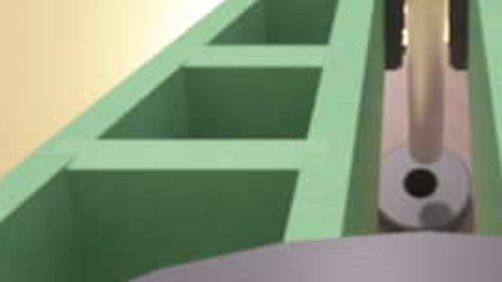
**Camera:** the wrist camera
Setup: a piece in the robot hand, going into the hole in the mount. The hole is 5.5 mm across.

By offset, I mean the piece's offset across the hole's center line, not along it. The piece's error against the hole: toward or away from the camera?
Away

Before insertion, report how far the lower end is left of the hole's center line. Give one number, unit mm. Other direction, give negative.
-0.9

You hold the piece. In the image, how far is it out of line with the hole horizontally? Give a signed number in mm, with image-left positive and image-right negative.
-0.9 mm

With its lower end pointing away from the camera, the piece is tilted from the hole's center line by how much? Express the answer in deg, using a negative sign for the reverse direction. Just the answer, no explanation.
0
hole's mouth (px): (420, 183)
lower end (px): (426, 150)
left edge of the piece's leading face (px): (409, 150)
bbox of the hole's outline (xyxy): [403, 167, 438, 198]
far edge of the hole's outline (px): (420, 167)
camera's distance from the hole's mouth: 17.1 cm
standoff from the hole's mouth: 7.2 mm
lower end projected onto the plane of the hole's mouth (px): (426, 176)
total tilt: 0°
